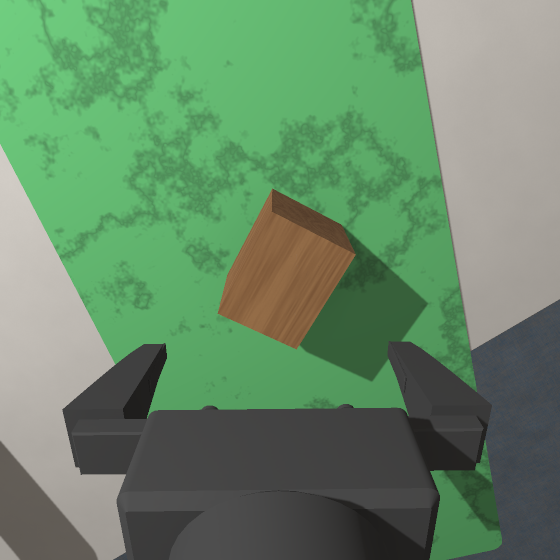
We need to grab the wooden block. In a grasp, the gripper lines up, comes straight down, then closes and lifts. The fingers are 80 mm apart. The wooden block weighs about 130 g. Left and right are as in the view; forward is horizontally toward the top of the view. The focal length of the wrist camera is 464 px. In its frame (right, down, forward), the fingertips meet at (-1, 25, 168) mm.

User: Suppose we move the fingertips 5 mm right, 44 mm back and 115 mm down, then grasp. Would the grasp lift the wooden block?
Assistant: No.

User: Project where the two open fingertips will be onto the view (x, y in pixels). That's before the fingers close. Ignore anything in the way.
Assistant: (220, 313) and (348, 312)

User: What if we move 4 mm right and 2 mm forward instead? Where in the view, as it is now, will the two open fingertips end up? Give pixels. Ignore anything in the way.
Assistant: (177, 345) and (399, 343)

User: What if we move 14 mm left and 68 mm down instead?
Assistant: (168, 277) and (329, 276)

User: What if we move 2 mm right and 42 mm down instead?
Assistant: (190, 300) and (370, 298)

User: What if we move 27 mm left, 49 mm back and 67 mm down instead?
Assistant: (151, 363) and (300, 362)
